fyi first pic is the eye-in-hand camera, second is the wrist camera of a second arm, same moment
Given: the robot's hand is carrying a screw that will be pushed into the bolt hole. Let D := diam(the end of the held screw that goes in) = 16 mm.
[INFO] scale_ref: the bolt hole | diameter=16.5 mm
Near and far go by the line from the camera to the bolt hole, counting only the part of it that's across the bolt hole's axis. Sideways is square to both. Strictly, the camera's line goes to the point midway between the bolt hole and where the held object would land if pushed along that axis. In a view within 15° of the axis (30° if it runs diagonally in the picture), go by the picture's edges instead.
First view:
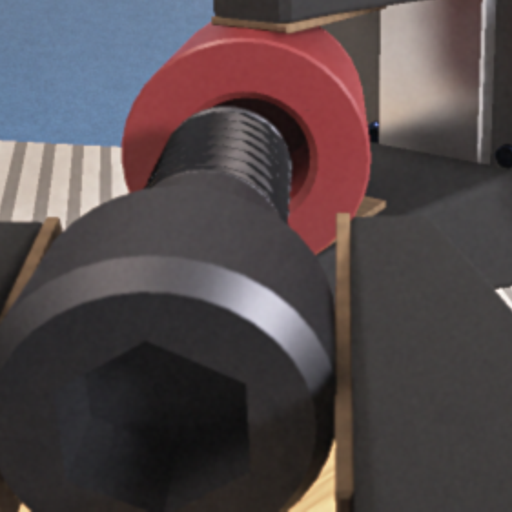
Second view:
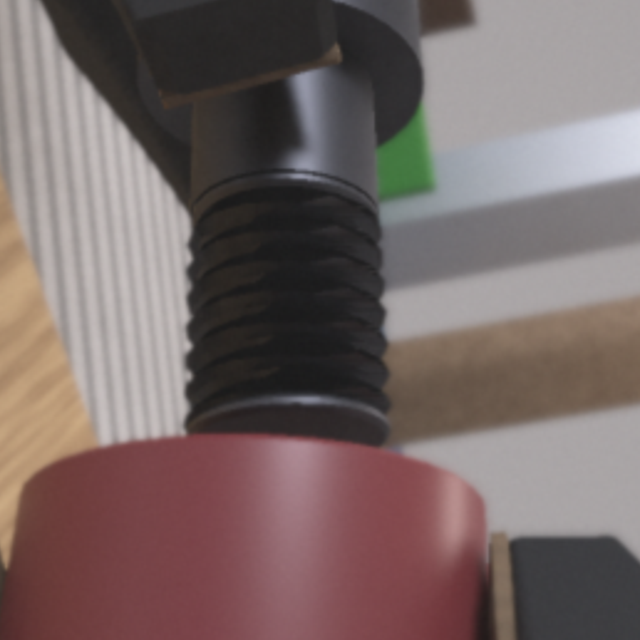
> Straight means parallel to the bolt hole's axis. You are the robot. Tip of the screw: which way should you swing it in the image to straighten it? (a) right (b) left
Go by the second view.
b
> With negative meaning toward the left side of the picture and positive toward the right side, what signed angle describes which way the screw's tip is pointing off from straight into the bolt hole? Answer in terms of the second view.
+4°
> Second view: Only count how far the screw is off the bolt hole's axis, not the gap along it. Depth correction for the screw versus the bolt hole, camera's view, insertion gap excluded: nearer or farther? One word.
nearer
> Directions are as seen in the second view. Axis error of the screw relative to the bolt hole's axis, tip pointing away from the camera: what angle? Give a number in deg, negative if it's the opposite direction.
1
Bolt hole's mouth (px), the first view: (246, 161)
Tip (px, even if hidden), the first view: (227, 164)
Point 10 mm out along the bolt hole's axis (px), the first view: (236, 190)
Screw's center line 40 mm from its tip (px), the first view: (167, 386)
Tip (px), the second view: (289, 443)
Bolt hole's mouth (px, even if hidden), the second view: (261, 507)
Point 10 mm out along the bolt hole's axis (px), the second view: (270, 379)
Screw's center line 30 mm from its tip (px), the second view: (284, 114)
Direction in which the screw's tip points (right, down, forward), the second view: [0.08, 0.91, -0.40]
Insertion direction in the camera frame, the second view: [0.02, 0.90, -0.43]
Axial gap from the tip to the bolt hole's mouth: 5.4 mm
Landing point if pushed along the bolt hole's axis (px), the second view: (286, 513)
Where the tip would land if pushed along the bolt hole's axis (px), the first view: (233, 150)
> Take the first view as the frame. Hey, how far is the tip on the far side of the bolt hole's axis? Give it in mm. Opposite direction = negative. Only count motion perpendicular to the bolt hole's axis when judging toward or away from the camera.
-0.8
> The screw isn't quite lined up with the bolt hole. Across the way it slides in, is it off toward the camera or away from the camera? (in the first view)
toward
